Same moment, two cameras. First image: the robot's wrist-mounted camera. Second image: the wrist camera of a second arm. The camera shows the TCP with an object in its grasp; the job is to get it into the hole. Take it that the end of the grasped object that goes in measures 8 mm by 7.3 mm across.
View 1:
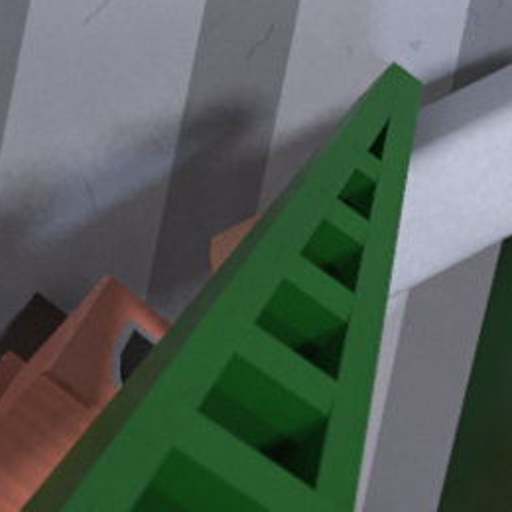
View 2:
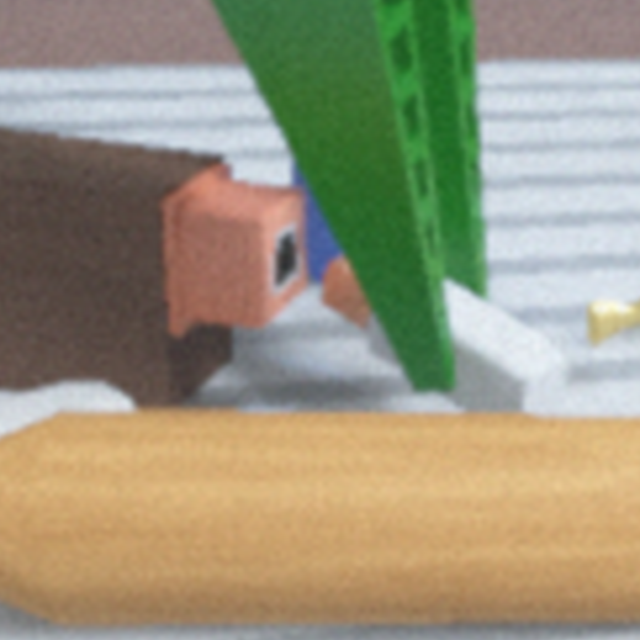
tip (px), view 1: [226, 291]
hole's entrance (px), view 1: [158, 379]
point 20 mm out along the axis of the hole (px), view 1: [306, 213]
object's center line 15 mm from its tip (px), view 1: [378, 214]
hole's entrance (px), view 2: [285, 257]
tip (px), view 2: [339, 276]
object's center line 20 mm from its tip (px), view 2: [431, 330]
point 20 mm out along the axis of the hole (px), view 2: [406, 272]
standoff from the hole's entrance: 9 mm
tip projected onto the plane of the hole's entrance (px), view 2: [286, 269]
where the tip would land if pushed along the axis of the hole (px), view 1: [161, 364]
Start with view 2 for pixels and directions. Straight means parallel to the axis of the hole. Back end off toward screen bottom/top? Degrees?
Toward screen bottom, 19°
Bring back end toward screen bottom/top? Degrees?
Toward screen top, 19°
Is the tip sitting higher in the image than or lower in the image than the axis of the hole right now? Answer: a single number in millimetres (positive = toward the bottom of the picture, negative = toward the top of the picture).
2
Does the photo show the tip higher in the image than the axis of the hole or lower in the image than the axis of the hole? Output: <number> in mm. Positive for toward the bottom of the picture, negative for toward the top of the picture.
2
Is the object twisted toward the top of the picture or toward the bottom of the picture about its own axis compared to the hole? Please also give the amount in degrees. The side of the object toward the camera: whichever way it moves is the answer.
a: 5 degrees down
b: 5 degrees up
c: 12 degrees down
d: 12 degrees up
a
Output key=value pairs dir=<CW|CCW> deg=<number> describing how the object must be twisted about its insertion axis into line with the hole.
dir=CW deg=5
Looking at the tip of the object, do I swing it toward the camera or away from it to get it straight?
Toward
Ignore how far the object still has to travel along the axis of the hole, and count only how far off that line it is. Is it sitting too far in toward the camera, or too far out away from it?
Too far out away from it
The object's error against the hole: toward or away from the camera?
Away
